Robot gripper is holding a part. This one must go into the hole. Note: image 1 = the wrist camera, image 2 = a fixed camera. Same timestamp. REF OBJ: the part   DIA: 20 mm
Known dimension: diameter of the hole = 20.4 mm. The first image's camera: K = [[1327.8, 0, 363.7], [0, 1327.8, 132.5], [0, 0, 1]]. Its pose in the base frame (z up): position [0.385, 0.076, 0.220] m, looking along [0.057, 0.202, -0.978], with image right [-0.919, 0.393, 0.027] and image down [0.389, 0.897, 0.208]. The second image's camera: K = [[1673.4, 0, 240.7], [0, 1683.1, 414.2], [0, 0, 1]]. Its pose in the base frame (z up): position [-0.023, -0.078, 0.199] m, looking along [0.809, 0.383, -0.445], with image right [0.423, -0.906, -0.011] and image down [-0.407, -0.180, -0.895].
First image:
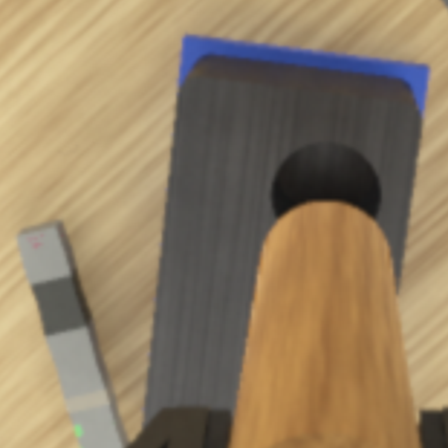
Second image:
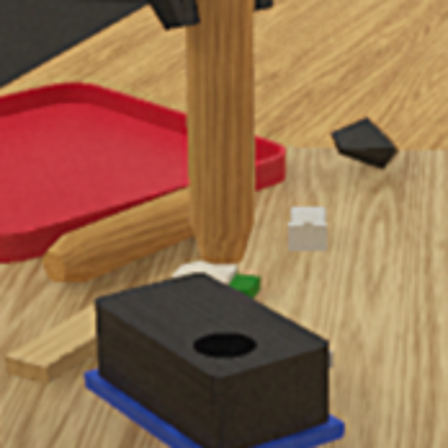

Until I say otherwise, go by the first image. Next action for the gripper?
It's lined up and straight, so guide it straight in.
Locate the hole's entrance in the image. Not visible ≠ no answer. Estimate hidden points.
[326, 195]
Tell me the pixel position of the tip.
[326, 242]
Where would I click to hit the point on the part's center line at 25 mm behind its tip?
[325, 292]
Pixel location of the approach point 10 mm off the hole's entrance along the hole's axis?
[326, 210]
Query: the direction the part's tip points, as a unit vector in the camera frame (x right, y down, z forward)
[-0.03, -0.21, 0.98]
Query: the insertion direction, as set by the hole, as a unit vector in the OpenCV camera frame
[-0.03, -0.21, 0.98]
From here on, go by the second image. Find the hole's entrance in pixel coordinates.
[224, 345]
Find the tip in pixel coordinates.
[223, 258]
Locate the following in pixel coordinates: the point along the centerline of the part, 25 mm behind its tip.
[221, 180]
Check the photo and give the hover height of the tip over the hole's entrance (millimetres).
29.0
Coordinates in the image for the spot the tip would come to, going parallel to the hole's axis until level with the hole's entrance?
[224, 345]
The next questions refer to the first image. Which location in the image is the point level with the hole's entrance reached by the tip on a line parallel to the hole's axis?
[326, 196]
